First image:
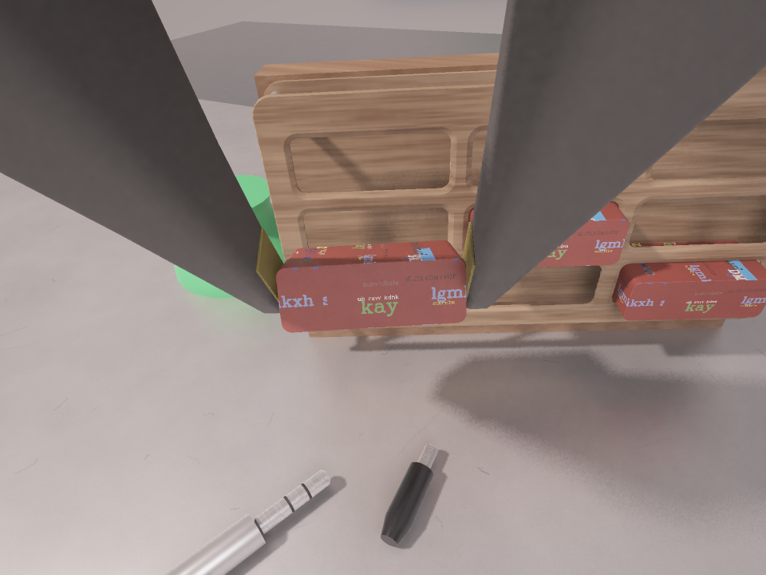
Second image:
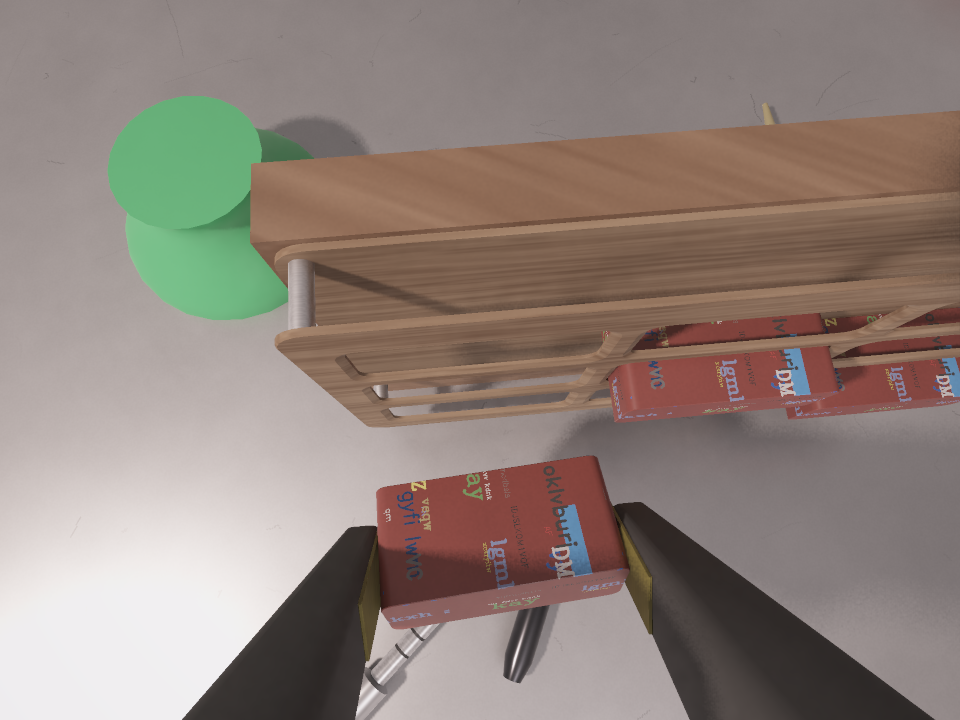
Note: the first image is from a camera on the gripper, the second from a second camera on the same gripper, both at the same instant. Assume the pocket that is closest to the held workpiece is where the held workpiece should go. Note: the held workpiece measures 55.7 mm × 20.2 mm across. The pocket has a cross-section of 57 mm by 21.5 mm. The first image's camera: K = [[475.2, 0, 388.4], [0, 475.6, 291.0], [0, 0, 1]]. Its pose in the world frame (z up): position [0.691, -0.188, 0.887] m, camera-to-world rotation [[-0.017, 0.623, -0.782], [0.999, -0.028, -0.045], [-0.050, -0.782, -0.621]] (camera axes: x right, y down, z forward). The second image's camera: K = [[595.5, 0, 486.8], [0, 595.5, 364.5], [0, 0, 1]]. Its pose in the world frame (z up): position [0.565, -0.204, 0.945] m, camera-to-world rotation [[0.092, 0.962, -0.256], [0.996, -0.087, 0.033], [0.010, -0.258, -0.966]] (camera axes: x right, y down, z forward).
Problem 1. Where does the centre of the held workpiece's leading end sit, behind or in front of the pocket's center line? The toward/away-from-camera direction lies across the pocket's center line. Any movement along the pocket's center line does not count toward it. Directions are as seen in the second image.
in front
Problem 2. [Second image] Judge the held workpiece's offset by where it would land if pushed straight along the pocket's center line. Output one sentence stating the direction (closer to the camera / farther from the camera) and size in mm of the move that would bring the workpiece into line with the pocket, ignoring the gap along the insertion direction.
Move it 1.2 mm farther from the camera.
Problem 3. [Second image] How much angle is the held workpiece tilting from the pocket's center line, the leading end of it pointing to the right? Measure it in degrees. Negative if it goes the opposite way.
-3.8
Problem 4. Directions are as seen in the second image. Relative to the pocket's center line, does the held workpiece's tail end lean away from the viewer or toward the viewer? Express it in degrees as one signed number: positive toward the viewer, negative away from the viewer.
21.7
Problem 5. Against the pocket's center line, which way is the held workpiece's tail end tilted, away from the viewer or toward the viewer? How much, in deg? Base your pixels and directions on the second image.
toward, 21.7°
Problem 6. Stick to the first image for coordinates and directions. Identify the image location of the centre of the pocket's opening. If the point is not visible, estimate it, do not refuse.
[376, 234]
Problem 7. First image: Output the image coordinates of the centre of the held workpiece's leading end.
[373, 272]
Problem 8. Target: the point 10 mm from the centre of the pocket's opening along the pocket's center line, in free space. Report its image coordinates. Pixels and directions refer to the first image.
[375, 248]
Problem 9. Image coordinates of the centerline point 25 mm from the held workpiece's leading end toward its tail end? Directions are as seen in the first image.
[372, 292]
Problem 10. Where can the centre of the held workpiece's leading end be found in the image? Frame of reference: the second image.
[489, 488]
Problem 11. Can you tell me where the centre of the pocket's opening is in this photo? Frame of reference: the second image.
[480, 387]
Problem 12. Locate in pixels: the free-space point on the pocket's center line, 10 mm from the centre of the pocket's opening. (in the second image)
[483, 423]
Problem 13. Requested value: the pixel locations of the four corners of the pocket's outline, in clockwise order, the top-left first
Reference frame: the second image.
[367, 387], [591, 368], [577, 387], [381, 404]
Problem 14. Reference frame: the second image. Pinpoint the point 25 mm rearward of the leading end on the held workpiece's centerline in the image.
[505, 586]
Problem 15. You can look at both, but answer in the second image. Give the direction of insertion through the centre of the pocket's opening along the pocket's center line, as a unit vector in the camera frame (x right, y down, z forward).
[-0.09, -0.96, 0.26]
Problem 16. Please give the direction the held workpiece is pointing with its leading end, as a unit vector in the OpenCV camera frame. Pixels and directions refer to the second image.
[-0.15, -0.79, 0.59]
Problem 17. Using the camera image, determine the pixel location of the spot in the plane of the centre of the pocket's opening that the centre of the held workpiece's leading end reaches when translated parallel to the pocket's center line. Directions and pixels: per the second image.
[479, 386]
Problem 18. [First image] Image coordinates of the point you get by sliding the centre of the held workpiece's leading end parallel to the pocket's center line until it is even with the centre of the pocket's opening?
[376, 232]
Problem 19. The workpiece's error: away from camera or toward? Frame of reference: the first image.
Toward the camera.
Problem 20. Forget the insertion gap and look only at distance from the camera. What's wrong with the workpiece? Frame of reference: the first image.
Too close to the camera.
